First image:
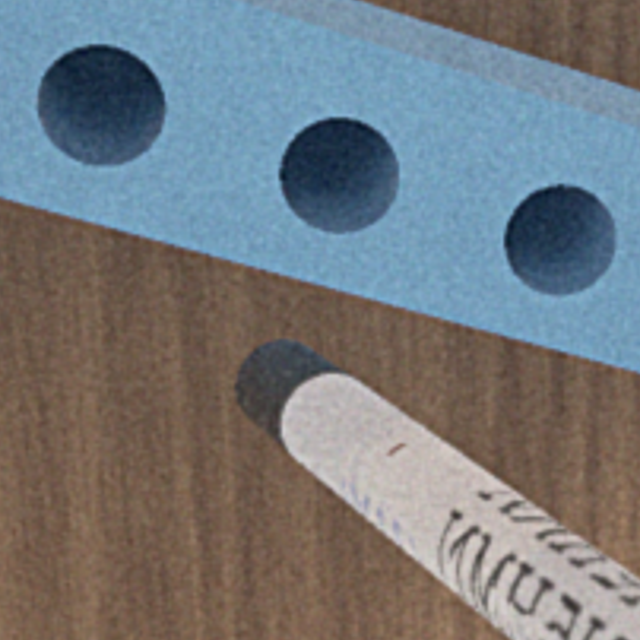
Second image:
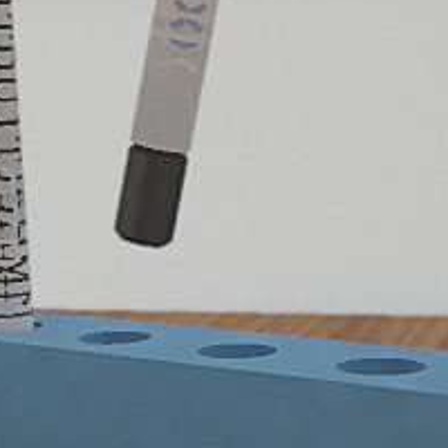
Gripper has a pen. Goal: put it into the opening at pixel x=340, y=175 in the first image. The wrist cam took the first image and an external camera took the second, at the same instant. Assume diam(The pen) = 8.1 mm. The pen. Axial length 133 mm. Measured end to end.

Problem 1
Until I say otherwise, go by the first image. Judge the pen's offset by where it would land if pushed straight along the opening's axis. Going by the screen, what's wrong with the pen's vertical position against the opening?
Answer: It's low
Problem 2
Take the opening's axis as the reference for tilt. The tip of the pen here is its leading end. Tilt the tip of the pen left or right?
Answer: Right
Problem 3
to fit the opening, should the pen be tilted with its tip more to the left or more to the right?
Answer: right
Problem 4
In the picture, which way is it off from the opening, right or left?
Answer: left
